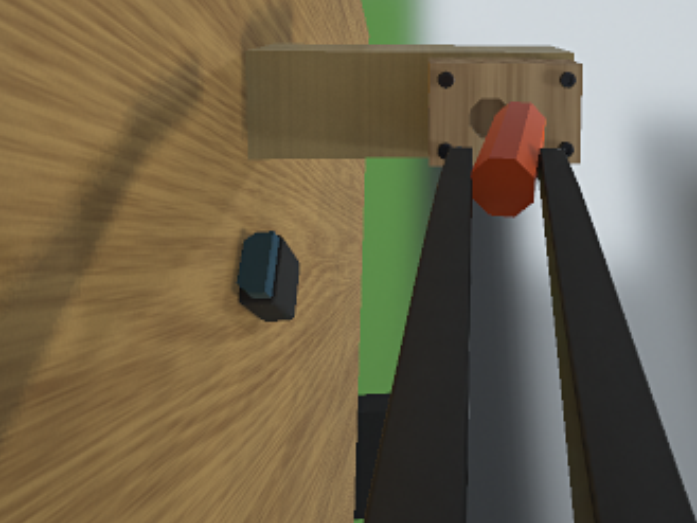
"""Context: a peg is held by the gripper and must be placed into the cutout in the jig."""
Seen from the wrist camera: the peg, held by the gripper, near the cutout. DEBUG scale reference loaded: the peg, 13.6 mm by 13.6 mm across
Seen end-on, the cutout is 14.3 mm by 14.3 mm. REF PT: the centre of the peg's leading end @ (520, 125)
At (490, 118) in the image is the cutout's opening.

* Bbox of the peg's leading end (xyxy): [495, 101, 545, 149]
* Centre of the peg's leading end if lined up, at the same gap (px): (508, 148)
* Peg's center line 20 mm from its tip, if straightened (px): (534, 142)
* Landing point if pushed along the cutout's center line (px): (499, 100)
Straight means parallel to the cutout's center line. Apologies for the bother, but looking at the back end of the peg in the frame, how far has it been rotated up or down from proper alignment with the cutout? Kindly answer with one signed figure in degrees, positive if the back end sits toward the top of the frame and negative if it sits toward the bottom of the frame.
-9°
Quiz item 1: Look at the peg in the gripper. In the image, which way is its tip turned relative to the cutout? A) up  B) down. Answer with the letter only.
A
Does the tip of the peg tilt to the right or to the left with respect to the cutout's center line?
Right
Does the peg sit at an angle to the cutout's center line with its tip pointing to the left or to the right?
Right
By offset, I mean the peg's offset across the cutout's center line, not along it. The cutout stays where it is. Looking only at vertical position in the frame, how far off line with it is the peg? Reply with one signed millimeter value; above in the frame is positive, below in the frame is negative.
+6.2 mm
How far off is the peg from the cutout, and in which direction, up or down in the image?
6.2 mm up
